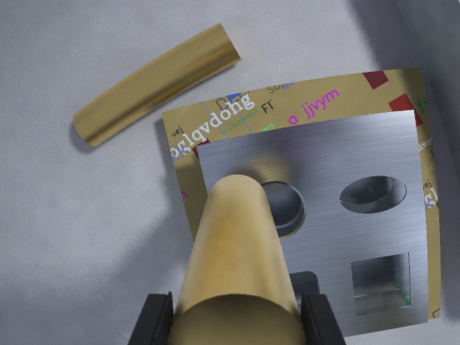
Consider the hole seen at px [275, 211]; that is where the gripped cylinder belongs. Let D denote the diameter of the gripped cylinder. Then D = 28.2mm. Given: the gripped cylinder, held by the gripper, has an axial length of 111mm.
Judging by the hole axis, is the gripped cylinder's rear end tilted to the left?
no
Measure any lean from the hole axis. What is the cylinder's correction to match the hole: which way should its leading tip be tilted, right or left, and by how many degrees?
Right, 6 degrees
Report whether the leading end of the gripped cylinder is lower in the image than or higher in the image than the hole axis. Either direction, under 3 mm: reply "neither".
higher
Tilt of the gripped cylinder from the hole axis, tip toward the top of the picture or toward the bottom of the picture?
up
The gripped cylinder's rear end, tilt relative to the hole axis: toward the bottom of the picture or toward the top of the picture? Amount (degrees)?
4° down
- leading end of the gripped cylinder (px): (237, 204)
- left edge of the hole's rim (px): (247, 210)
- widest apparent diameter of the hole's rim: 56 px
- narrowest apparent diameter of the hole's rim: 54 px
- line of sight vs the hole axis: 13°
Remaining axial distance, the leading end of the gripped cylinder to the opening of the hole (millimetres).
Hard to tell from nearly end-on: probably 9 to 29 mm. A look from the side would settle it.
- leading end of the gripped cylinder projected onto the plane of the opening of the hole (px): (240, 197)
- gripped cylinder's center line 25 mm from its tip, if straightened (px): (230, 216)
